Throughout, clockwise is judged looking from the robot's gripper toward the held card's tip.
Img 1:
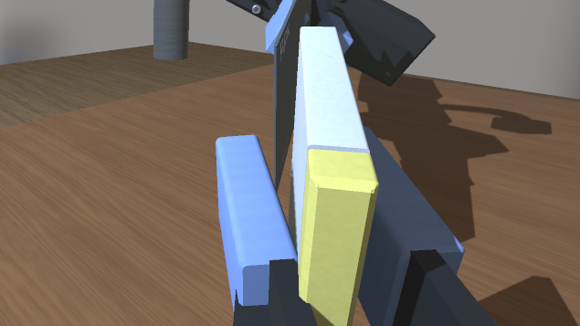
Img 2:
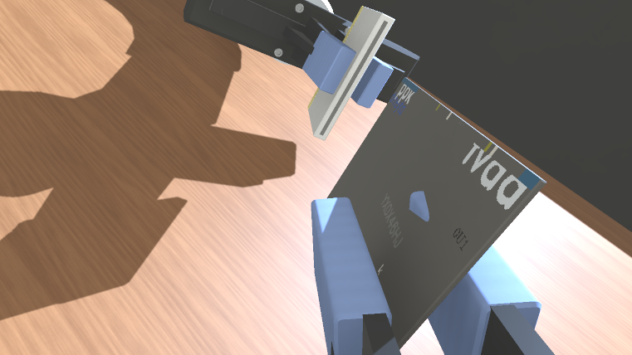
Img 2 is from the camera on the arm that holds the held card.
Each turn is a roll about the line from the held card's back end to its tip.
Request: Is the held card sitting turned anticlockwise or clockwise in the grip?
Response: Clockwise
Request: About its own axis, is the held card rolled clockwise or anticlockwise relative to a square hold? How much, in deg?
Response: Clockwise, 32°
